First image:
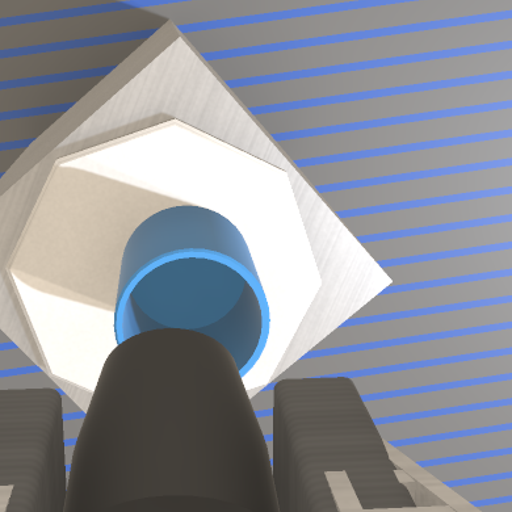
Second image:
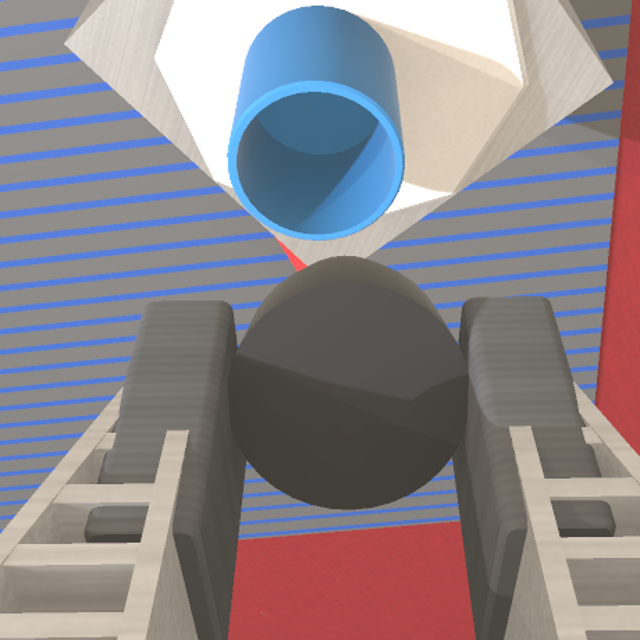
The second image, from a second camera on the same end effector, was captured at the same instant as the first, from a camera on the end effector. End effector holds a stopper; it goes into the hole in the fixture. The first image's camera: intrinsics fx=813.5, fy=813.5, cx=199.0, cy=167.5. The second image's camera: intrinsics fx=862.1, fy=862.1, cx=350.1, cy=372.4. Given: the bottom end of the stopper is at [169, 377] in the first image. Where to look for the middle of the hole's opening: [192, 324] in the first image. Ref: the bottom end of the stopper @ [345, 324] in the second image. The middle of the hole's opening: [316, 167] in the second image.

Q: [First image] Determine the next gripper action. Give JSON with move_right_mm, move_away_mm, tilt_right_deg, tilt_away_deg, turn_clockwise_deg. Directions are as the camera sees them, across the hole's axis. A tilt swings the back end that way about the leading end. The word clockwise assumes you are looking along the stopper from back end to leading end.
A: {"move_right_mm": 3.6, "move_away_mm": 5.2, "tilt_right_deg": 2, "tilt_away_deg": -22, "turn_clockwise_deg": 0}
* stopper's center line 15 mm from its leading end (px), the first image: [171, 484]
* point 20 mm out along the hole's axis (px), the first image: [198, 382]
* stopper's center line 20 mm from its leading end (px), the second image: [348, 385]
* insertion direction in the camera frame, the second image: [-0.01, -0.68, 0.74]
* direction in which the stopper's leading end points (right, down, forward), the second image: [-0.02, -0.35, 0.94]
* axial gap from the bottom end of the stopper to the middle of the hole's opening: 28.2 mm
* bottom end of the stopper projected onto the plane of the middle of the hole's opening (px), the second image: [344, 198]
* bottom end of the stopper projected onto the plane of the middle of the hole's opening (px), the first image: [167, 294]
